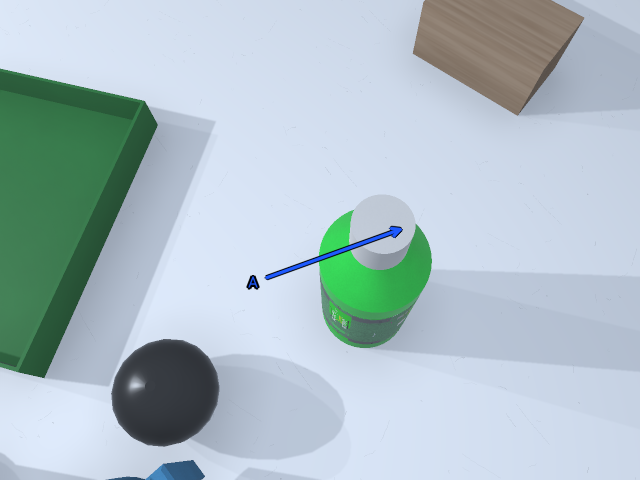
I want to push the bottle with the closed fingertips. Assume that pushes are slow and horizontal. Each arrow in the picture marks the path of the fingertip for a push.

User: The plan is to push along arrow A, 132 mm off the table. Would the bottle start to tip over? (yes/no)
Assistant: yes
